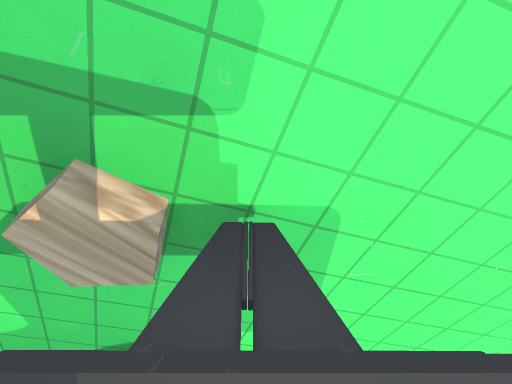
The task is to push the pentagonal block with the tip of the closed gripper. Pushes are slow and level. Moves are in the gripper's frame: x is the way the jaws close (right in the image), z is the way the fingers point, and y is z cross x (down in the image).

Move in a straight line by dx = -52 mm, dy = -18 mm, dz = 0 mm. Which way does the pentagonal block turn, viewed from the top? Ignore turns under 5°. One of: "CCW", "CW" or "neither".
CCW

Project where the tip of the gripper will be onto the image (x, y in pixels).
(73, 184)

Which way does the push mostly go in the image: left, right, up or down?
left

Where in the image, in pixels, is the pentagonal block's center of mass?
(98, 233)

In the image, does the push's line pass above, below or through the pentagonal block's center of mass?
Above it
